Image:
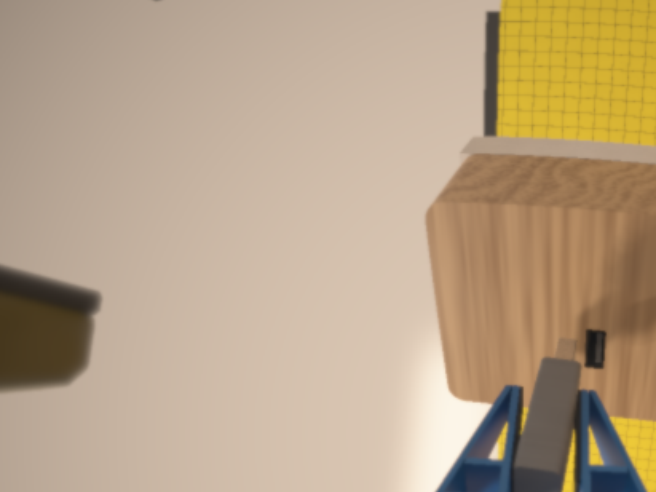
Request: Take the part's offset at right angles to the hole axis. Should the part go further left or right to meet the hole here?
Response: right
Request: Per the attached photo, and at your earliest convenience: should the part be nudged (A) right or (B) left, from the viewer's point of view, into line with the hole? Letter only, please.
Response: A
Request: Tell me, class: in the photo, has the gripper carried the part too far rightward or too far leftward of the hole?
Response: It has carried it too far leftward.
